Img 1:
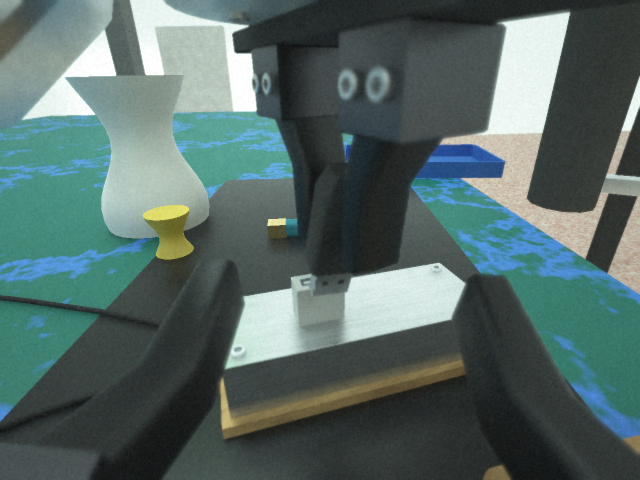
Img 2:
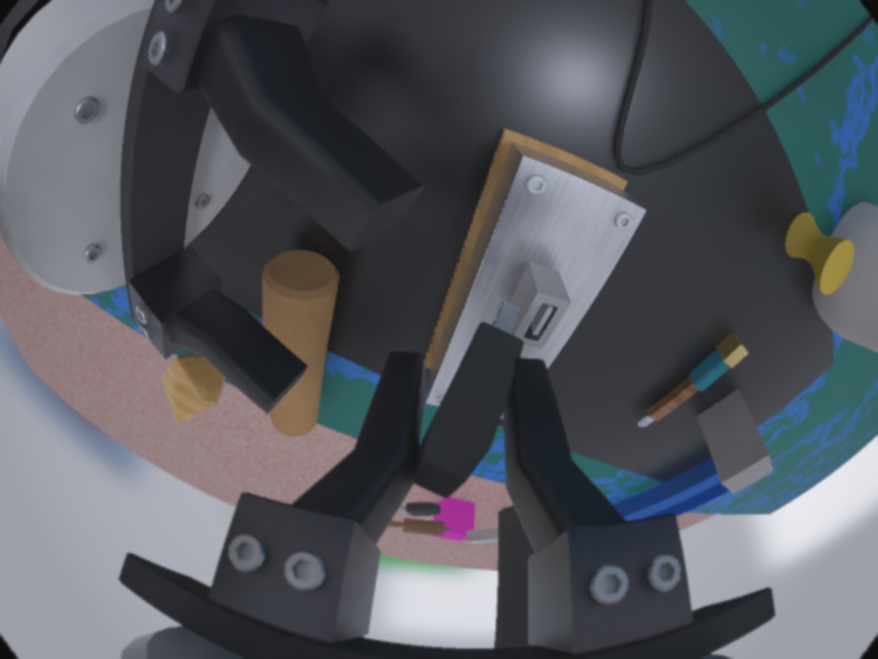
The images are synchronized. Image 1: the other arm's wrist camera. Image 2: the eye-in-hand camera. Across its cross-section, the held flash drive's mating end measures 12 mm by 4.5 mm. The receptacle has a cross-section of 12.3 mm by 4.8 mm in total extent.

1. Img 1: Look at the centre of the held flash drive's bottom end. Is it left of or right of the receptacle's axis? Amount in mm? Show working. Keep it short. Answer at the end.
Tip at [328, 289], receptacle at [317, 280]
Gap along the axis ≈ 2.4 mm
Pushed straight in, it lands at [328, 295]
Its miss has a component of 10.4 px right
Scale that way ≈ 2.96 px/mm
Offset = 10.4 / 2.96 = 3.5 mm
So: right, 3.5 mm
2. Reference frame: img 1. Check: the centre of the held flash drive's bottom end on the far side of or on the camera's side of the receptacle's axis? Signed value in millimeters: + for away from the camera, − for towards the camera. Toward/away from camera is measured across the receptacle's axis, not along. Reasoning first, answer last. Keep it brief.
Img 1: tip at [328, 289], receptacle at [317, 280]
Img 2: tip at [503, 321], receptacle at [540, 322]
Let g be the gap along the axis, d the offset away from img 1's camera, and s the offset to the right in img 1
s ≈ 3.5 mm
In img 1 it looks -3.1 mm out along the axis: 0.85 g + 0.53 d - 0.01 s = -3.1
In img 2 it looks -8.7 mm across the axis (right is positive): 0.62 d - 0.79 s = -8.7
Solving: g = 2.4 mm, d = -9.6 mm
So: -9.6
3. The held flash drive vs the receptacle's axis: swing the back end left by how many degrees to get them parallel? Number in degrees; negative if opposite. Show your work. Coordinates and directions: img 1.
Tip at [328, 289]
20 mm back along its center line: [339, 242]
If it were straight, that would be at [327, 232]
The difference has a component of 10.9 px right
At about 3.44 px/mm, that's 10.9 / 3.44 = 3.2 mm
Its back end leans asin(3.2 / 20) = 9° that way, so its tip points left
So: 9
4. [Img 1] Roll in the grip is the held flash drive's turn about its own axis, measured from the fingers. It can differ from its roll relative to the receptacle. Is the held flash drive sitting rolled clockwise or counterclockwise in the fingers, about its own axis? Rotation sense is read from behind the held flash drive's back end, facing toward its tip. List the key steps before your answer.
Across its tip, its midline runs from [310, 291] to [345, 287]
Square in the fingers, that would run from [312, 294] to [343, 284]
So it's rolled about 14° clockwise
So: clockwise
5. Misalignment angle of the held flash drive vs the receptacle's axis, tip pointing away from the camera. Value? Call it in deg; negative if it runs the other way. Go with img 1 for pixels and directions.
15
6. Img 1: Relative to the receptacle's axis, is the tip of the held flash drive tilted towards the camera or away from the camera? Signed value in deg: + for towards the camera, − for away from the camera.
-15
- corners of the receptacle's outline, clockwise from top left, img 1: [299, 279], [332, 273], [336, 280], [302, 286]
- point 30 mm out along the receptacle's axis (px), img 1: [315, 198]
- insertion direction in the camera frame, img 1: [0.02, 0.90, 0.43]
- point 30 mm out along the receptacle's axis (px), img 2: [560, 422]
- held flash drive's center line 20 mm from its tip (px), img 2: [479, 380]
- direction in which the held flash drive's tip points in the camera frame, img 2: [0.38, -0.62, 0.69]
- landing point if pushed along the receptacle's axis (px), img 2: [502, 315]
